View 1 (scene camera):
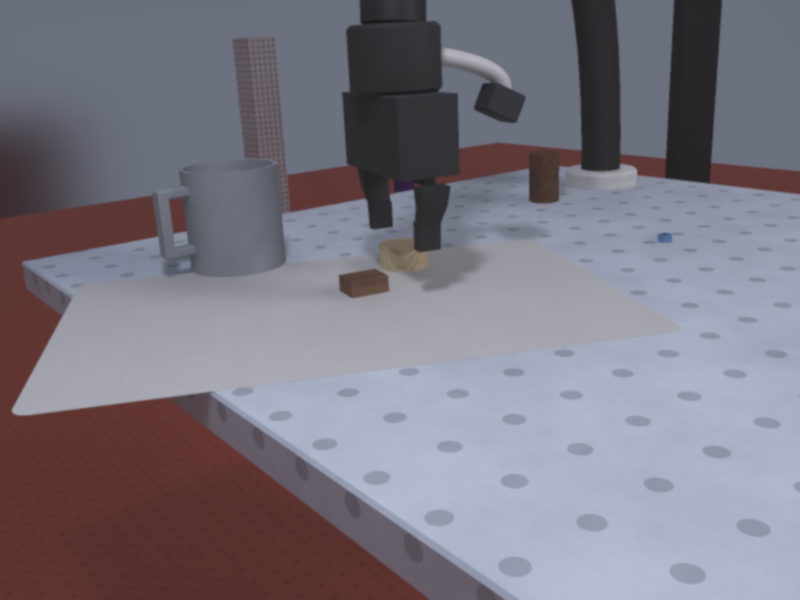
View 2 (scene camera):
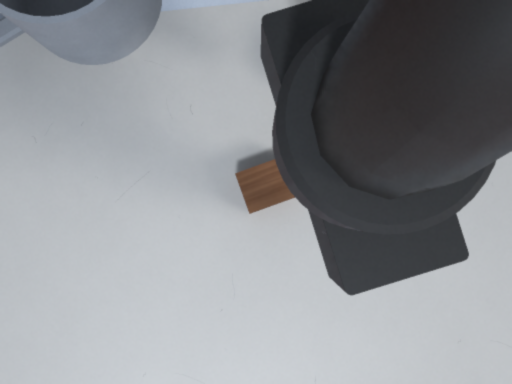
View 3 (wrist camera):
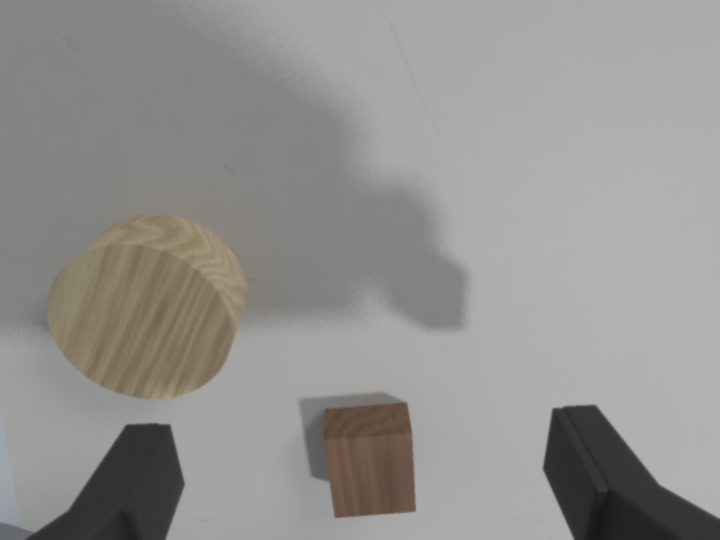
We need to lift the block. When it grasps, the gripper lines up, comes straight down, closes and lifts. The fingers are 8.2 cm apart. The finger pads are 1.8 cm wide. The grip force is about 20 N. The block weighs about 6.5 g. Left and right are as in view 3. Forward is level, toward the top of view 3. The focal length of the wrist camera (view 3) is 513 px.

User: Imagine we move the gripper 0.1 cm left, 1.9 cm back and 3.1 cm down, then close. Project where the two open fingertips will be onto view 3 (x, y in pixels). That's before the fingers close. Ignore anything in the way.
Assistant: (216, 421) and (495, 409)

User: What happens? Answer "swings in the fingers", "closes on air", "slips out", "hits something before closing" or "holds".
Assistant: holds
